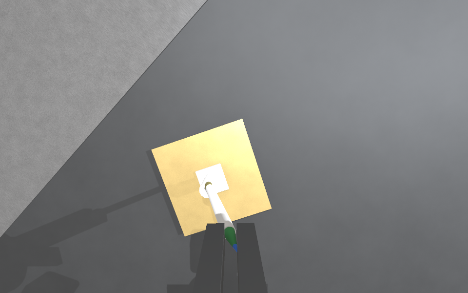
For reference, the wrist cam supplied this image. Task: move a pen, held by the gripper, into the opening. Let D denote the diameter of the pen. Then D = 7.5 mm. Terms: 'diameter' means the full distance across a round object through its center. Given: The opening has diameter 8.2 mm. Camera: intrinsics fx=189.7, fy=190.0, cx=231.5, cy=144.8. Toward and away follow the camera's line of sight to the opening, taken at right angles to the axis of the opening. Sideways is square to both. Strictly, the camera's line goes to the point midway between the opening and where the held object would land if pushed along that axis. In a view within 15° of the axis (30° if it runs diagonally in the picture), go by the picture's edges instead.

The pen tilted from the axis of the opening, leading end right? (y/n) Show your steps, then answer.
Leading end at (208, 185)
50 mm back along its center line: (216, 204)
If it were straight, that would be at (199, 207)
The difference has a component of 14.8 px right
At about 1.38 px/mm, that's 14.8 / 1.38 = 10.7 mm
Its rear end leans asin(10.7 / 50) = 12° that way, so its leading end points left
Answer: no
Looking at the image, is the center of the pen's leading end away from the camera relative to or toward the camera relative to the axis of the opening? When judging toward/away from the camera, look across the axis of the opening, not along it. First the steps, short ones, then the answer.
Leading end at (208, 185), opening at (207, 190)
Gap along the axis ≈ 7.1 mm
Pushed straight in, it lands at (209, 182)
Its miss has a component of 7.6 px toward the camera
Scale that way ≈ 0.95 px/mm
Offset = 7.6 / 0.95 = 8.0 mm
Answer: toward
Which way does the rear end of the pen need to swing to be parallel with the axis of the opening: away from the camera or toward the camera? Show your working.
Leading end at (208, 185)
50 mm back along its center line: (216, 204)
If it were straight, that would be at (199, 207)
The difference has a component of 7.8 px toward the camera
At about 1.32 px/mm, that's 7.8 / 1.32 = 5.9 mm
Its rear end leans asin(5.9 / 50) = 7° that way, so its leading end points away from the camera
Answer: away
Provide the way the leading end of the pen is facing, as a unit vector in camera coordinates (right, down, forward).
[-0.24, -0.07, 0.97]
